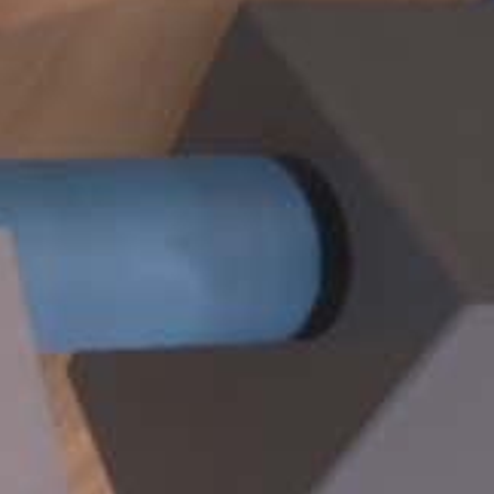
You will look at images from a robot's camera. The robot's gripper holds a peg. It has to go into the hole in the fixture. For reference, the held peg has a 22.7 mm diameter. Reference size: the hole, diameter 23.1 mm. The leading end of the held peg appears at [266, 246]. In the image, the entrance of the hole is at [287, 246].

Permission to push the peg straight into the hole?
Yes. It's lined up and straight, so guide it straight in.
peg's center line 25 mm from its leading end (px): [77, 252]
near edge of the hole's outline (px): [350, 244]
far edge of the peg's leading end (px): [220, 247]
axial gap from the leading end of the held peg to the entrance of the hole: 2.8 mm
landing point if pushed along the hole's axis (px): [287, 246]
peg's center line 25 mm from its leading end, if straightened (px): [77, 251]
